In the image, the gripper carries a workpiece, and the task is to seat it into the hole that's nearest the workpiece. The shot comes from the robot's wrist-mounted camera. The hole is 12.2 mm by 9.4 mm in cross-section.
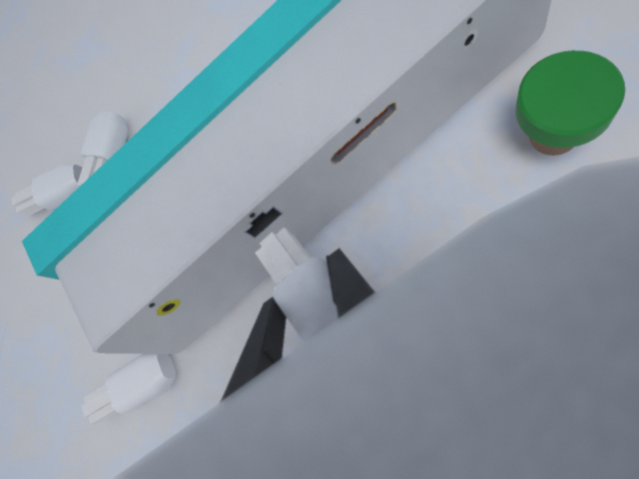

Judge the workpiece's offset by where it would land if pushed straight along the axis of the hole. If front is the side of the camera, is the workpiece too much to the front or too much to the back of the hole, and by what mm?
Too much to the front, 7.5 mm.

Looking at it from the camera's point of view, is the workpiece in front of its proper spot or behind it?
front

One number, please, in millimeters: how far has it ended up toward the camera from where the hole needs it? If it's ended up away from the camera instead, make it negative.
+7.5 mm

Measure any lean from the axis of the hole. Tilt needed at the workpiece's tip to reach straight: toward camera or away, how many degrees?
Toward, 7°

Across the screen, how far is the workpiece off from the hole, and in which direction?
1.3 mm to the left

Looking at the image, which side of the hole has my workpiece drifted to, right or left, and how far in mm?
Left, 1.3 mm

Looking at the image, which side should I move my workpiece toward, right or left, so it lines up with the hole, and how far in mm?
Right, 1.3 mm
